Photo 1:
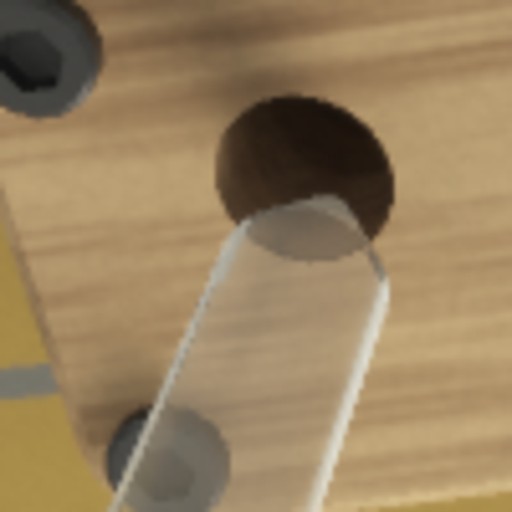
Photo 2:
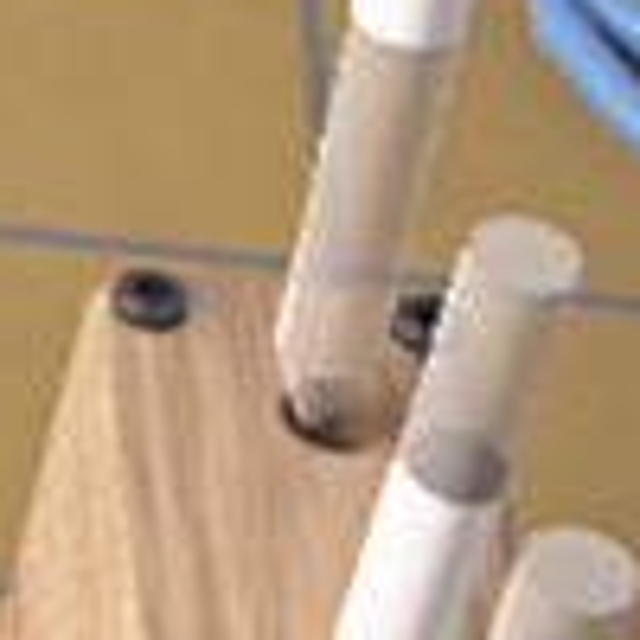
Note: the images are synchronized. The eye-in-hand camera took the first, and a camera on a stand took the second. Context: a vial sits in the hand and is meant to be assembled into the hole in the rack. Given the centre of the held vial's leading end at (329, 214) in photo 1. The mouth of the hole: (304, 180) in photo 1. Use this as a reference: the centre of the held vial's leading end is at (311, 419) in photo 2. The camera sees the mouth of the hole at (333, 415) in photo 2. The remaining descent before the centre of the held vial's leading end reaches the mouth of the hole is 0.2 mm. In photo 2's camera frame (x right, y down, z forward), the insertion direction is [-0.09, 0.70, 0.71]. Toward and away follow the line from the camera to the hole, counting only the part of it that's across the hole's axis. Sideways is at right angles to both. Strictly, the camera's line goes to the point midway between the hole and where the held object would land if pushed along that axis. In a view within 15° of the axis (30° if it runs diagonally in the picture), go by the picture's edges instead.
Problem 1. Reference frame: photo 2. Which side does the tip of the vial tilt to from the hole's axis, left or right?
Right
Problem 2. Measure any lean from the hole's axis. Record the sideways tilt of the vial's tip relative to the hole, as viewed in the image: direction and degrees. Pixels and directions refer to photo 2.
Right, 2.8°
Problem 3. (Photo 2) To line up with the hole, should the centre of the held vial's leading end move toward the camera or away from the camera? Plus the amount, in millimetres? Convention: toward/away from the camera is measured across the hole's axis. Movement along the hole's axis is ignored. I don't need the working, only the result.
1 mm away
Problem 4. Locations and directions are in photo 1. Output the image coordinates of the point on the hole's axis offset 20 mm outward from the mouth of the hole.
(230, 344)
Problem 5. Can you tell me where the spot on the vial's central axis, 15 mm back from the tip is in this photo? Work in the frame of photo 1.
(277, 349)
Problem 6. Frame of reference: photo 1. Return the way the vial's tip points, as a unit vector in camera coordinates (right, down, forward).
[0.01, -0.58, 0.82]
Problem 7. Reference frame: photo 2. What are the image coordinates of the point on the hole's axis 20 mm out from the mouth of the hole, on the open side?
(386, 248)
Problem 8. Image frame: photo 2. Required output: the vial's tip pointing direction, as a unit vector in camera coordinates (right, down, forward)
[-0.04, 0.71, 0.70]
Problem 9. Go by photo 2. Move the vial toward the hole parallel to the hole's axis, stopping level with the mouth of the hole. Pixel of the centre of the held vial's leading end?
(311, 420)
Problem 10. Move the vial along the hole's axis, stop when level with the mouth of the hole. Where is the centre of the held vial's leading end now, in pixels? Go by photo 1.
(330, 212)
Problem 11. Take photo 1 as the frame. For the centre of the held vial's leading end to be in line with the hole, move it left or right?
Left
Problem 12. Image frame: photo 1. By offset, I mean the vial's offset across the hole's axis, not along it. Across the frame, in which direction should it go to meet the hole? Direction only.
left
